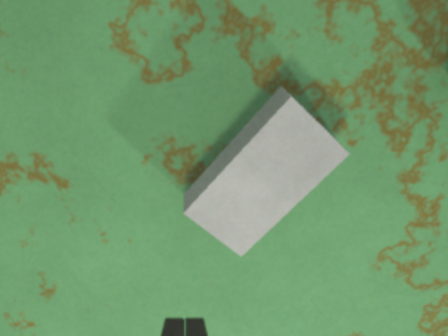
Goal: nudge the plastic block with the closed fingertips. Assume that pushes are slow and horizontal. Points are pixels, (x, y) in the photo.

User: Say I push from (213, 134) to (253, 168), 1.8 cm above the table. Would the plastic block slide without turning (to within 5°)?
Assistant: Yes
